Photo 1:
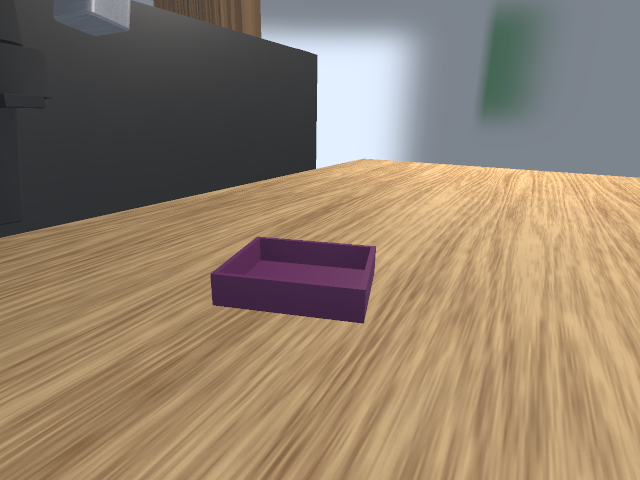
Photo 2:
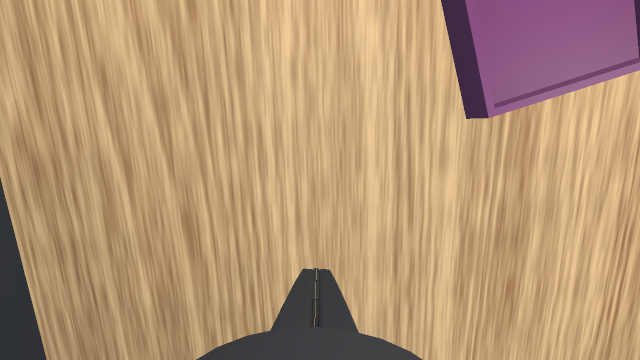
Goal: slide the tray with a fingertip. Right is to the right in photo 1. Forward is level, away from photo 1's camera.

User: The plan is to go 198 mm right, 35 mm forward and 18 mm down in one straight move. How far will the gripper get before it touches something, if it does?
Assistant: All the way
